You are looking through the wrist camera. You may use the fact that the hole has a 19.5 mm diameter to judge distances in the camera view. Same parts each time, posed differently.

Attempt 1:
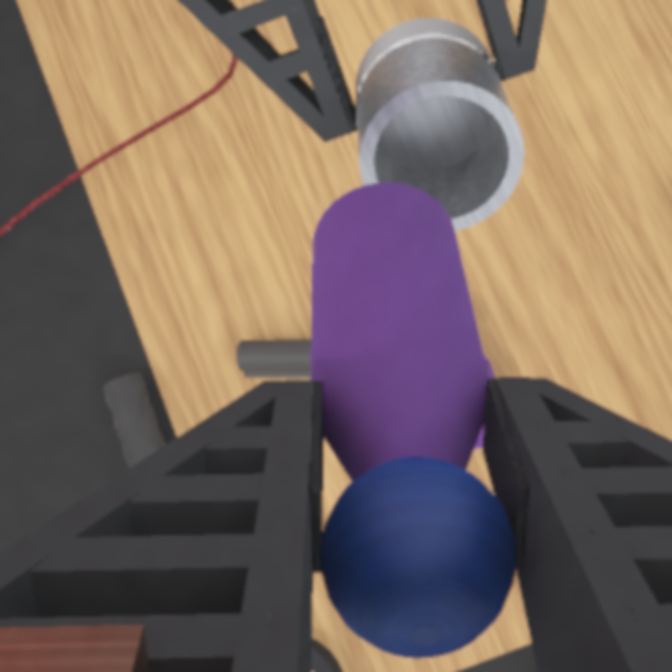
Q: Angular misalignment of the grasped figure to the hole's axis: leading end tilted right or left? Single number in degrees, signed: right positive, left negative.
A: 0

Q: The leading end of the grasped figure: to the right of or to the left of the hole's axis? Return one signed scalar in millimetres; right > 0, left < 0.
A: -9.2

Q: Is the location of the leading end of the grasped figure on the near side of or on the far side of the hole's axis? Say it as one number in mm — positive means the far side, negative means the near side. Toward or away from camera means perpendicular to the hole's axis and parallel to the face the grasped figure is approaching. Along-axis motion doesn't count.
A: -2.2
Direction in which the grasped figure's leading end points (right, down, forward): [-0.04, -0.58, 0.82]
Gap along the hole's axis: 25.0 mm

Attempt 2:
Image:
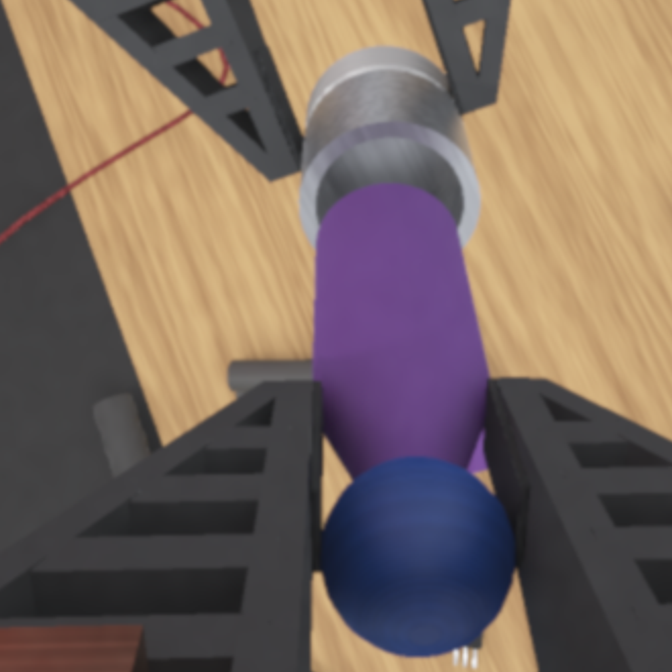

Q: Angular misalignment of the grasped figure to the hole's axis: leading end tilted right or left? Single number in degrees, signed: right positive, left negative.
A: -1

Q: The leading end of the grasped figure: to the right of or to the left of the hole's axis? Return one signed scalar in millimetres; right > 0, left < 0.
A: -0.7

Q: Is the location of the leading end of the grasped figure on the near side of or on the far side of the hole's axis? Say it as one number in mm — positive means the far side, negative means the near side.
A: -0.1
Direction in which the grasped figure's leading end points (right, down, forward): [-0.03, -0.58, 0.82]
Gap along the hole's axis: 10.1 mm

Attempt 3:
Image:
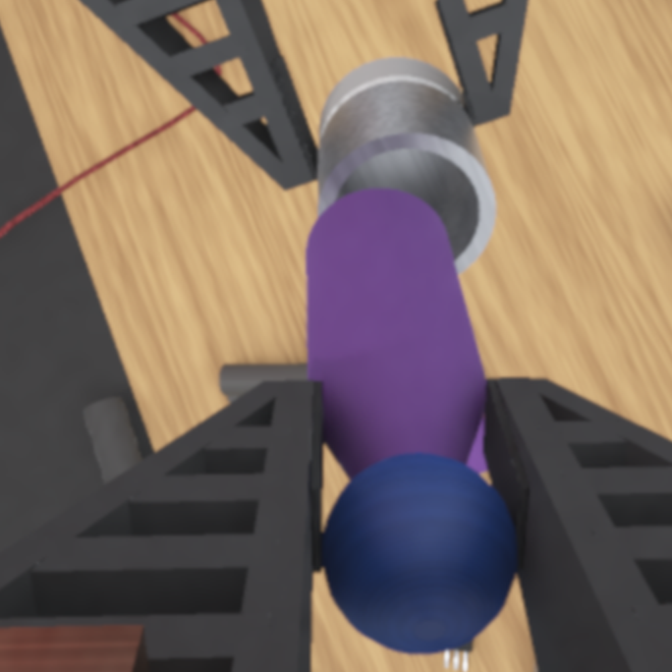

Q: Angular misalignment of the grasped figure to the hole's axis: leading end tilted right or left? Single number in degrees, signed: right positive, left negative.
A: -2

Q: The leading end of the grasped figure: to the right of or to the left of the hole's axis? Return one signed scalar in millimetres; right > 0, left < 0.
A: -4.2

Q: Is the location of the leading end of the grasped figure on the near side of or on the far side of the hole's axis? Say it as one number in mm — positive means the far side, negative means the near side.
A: -1.7
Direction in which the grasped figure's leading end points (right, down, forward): [-0.06, -0.56, 0.83]
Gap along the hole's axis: 11.0 mm
